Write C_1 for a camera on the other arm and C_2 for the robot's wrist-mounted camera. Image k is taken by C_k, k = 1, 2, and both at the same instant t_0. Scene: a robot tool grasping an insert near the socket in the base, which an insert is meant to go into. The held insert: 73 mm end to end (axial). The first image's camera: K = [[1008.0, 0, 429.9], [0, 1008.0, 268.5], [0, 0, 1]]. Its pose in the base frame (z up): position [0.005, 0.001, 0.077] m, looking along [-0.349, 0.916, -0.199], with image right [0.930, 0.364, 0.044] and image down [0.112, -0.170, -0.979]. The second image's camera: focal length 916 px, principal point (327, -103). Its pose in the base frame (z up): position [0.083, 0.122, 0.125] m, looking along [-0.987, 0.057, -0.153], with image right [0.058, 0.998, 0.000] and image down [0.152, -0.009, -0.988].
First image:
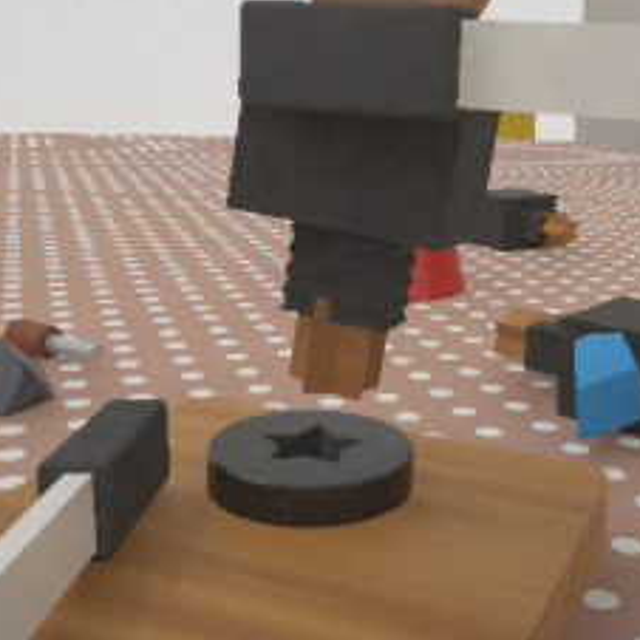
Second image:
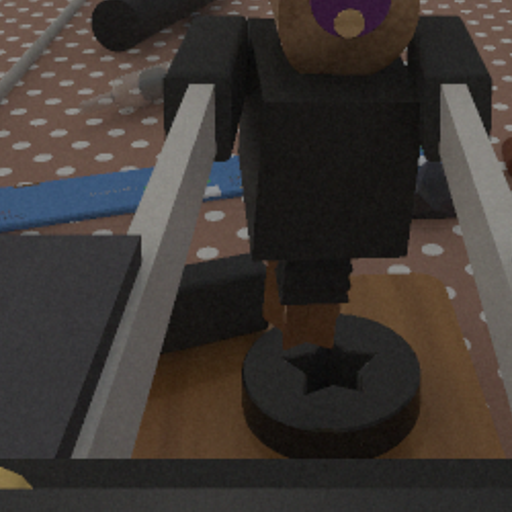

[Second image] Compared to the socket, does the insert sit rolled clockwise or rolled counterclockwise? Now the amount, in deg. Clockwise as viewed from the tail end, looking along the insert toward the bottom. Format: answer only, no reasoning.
5 degrees counterclockwise

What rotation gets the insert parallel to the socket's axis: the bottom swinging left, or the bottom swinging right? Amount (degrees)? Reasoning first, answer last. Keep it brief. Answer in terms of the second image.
Bottom at (303, 326)
50 mm back along its center line: (329, 50)
If it were straight, that would be at (301, 38)
The difference has a component of 28.1 px right
At about 6.39 px/mm, that's 28.1 / 6.39 = 4.4 mm
Its tail end leans asin(4.4 / 50) = 5° that way, so its bottom points left
Answer: 5 degrees right

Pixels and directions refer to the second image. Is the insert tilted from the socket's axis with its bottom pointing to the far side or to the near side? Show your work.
If it were straight, the insert would be seen about 56° from end-on
It's seen about 51° from end-on
Its tail end leans 56 - 51 = 5° to the near side, so its bottom points to the far side
Answer: far side

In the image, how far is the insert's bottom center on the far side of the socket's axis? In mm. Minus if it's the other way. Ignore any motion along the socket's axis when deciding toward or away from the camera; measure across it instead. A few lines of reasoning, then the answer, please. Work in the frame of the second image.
The second image: bottom at (303, 326), socket at (331, 365)
The first image: bottom at (332, 386), socket at (311, 443)
Let g be the gap along the axis, d the offset away from the second image's camera, and s the offset to the right in the second image
s ≈ -4.8 mm
In the second image it looks 5.8 mm out along the axis: 0.81 g + 0.59 d + 0.01 s = 5.8
In the first image it looks 2.8 mm across the axis (right is positive): -0.87 d + 0.5 s = 2.8
Solving: g = 11.6 mm, d = -6.0 mm
Answer: -6.0

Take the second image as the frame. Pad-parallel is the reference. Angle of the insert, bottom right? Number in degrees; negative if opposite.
-5
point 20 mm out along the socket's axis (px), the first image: (314, 317)
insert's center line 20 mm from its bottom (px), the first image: (354, 250)
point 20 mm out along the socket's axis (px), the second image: (331, 260)
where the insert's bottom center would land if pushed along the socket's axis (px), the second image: (303, 389)
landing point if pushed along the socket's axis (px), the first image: (330, 462)

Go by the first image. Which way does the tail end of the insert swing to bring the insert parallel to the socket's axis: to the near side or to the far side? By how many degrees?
2 degrees to the near side

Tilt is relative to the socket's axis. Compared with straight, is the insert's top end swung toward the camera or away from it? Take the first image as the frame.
The top end is swung away from the camera.
